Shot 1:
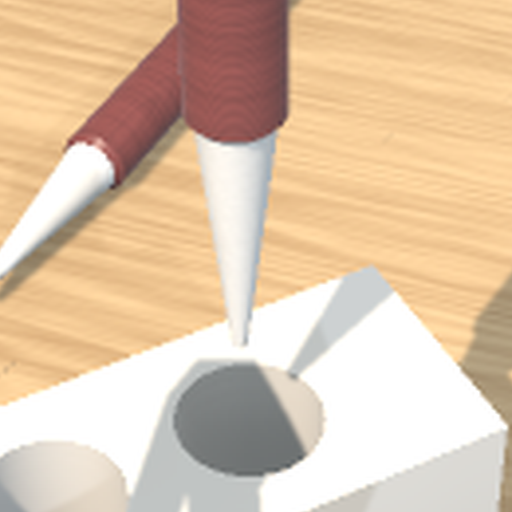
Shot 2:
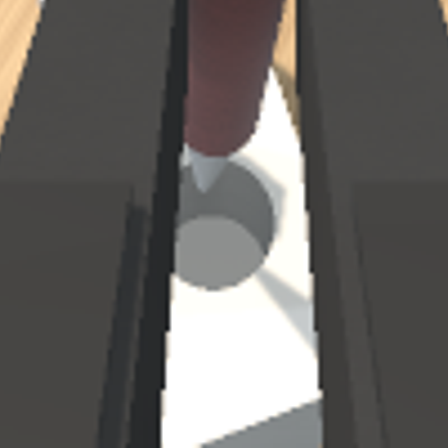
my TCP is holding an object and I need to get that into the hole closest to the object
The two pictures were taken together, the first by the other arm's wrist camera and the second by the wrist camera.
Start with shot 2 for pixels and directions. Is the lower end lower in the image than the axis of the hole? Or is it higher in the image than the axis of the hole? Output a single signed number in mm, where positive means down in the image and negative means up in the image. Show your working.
Lower end at [203, 185], hole at [213, 223]
Gap along the axis ≈ 11.5 mm
Pushed straight in, it lands at [202, 213]
Its miss has a component of 9.5 px up in the image
Scale that way ≈ 9.29 px/mm
Offset = 9.5 / 9.29 = 1.0 mm
So: -1.0
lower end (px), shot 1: [239, 343]
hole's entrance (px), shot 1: [249, 418]
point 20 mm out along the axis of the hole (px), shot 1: [248, 263]
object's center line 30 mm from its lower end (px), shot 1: [234, 70]
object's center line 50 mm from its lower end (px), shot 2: [229, 26]
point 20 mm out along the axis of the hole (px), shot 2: [215, 173]
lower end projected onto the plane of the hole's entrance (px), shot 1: [240, 430]
